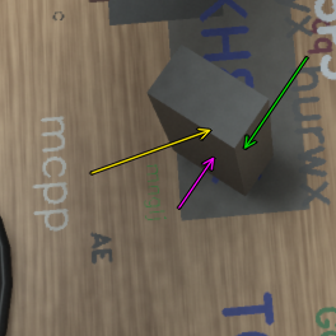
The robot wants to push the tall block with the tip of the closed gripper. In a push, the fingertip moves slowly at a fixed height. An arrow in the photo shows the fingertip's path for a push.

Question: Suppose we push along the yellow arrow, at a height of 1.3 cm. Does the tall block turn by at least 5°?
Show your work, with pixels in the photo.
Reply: The push goes from (91, 173) to (209, 130).
In the photo, it goes mostly right.
The center of mass is at (216, 126). Projected to the push's height, it's at (221, 145).
The push's line passes above the center of mass.
Pushing right, above the center of mass, turns it clockwise.
Answer: Yes.
